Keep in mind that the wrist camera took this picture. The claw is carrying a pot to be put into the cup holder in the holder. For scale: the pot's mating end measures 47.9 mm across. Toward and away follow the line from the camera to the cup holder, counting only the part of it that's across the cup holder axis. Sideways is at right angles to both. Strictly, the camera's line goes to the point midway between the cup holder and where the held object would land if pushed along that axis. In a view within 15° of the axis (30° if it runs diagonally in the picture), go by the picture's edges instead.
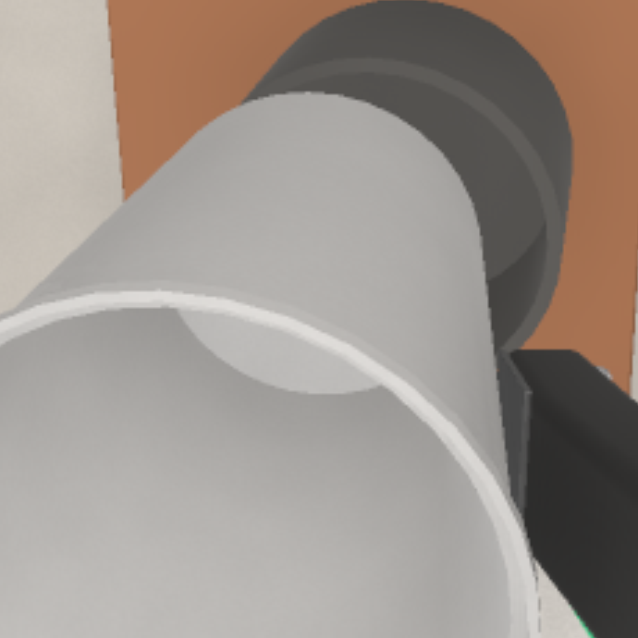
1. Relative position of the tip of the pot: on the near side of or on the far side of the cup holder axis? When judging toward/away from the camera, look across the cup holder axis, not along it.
Far side
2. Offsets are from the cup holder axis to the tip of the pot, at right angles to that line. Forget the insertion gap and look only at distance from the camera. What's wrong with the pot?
Too far from the camera.
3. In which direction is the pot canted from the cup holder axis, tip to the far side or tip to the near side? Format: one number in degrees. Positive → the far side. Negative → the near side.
1
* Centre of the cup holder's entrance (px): (371, 237)
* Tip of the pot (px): (312, 251)
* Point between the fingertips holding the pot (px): (230, 419)
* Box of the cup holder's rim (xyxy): [207, 73, 546, 388]
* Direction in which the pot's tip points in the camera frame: [0.21, -0.38, 0.90]
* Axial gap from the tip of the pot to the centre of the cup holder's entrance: 0.62 cm
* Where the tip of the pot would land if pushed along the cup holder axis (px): (321, 234)
